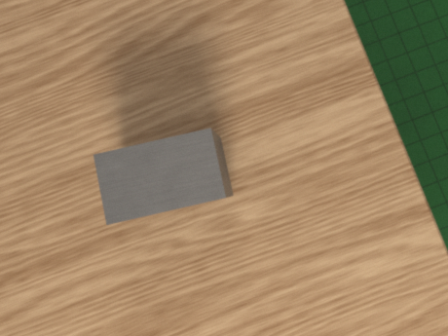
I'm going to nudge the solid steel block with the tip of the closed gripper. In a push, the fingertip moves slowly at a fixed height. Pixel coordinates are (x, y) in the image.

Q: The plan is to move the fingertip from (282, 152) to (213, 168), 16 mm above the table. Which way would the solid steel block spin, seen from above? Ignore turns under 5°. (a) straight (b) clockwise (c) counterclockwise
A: a
